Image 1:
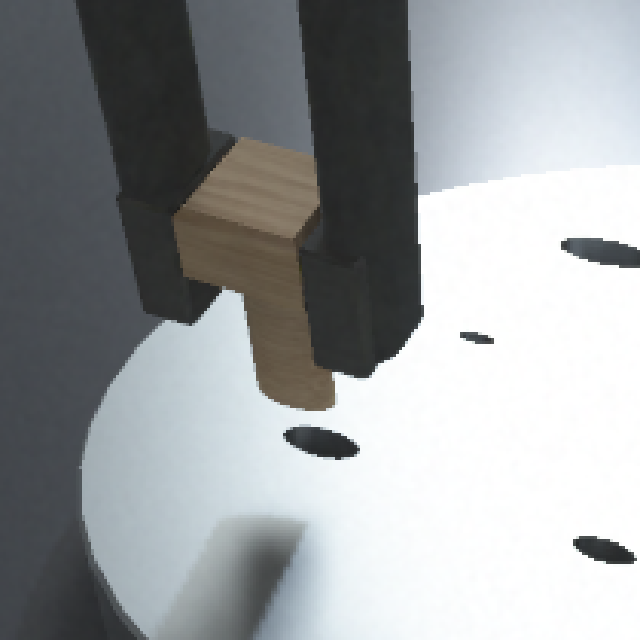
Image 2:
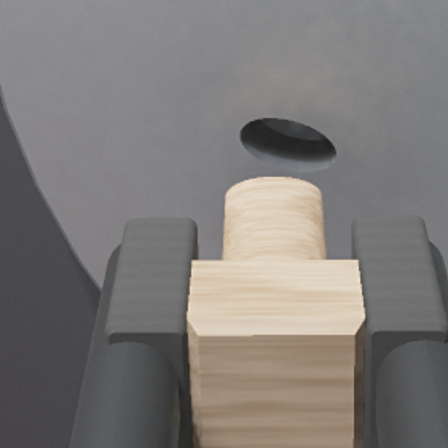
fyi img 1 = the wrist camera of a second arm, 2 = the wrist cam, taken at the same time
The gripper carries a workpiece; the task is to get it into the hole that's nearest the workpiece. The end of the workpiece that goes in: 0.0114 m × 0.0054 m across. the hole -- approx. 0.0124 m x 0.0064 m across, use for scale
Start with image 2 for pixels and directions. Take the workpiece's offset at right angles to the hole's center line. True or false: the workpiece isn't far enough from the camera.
False
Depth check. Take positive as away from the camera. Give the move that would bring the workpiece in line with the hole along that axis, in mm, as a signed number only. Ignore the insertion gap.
-3.4
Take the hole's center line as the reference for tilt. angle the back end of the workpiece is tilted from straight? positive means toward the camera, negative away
-10.0°
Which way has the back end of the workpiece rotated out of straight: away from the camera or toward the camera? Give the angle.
Away from the camera, 10.0°
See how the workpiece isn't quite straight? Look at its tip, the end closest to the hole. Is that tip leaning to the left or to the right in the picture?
Left
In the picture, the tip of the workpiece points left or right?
left
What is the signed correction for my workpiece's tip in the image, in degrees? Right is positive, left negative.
11.1°
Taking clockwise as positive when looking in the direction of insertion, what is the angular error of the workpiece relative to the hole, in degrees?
-12.3°
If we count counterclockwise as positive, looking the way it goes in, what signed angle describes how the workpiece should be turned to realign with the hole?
-12.3°
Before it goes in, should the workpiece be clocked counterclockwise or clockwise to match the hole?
clockwise
